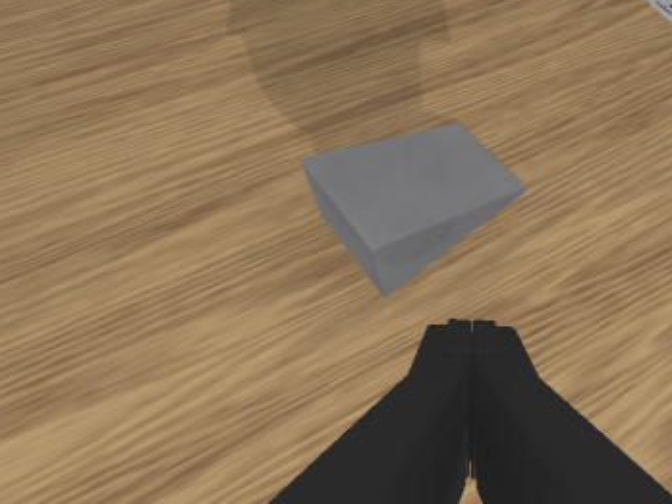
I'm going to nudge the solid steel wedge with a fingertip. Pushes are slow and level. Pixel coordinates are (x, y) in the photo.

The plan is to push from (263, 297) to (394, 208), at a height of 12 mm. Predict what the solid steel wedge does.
It slides along with almost no turn.
